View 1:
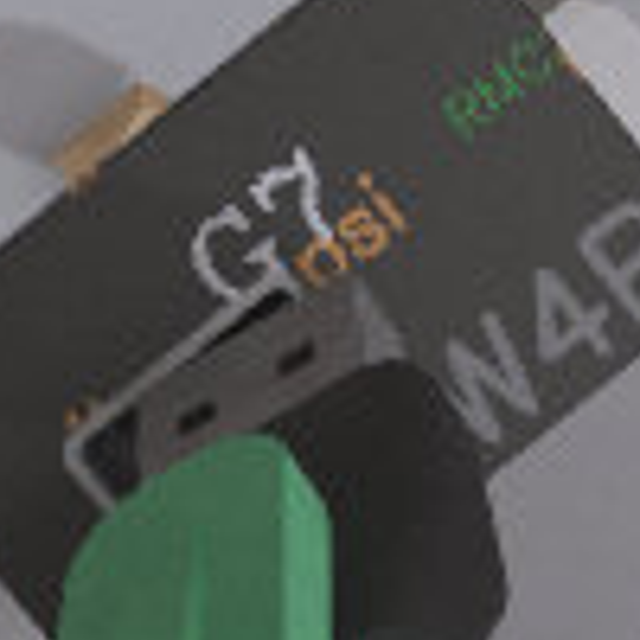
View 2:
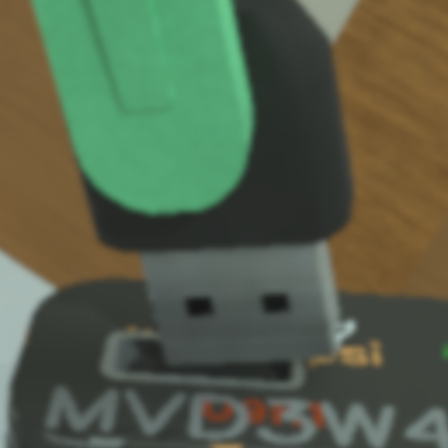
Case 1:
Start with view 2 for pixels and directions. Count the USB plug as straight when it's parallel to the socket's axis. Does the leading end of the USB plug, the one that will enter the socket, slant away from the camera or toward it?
away
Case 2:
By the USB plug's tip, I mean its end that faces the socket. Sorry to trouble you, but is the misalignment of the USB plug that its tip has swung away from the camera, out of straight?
Yes
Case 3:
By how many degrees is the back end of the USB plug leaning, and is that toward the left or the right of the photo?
12°, toward the left.
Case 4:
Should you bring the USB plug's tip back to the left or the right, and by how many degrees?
The left, 12°
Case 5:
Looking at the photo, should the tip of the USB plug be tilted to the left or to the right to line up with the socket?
To the left.
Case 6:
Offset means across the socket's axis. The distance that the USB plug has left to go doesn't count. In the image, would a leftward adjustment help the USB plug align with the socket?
Yes
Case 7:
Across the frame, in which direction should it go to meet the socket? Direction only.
left
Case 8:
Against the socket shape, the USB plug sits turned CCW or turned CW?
CW
